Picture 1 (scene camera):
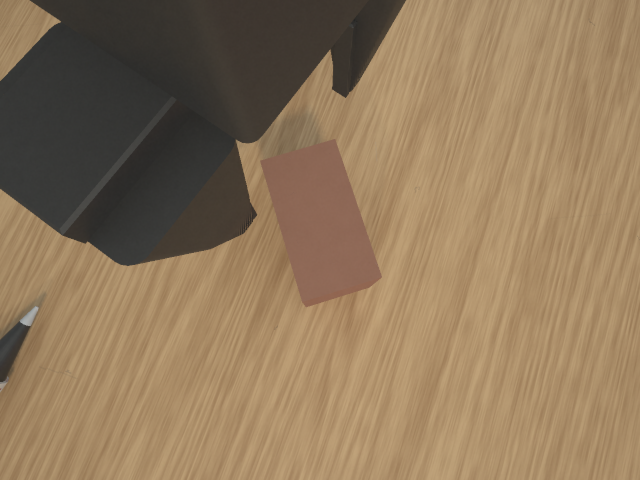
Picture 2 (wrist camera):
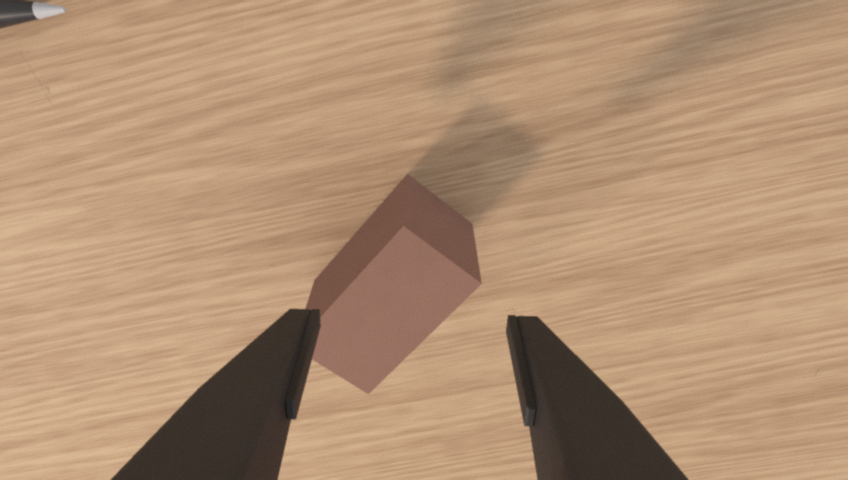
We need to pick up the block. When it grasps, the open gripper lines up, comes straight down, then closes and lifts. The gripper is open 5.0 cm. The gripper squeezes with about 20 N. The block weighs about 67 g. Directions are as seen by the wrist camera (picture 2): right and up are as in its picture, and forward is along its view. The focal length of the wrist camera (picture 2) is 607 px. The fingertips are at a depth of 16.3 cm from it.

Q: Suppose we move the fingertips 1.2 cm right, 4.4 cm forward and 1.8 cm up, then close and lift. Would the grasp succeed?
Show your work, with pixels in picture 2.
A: Open fingertips: (377, 248) and (523, 253)
Their height above the table: 1.9 cm
Way in: a finger hits the block at (370, 290).
Answer: No
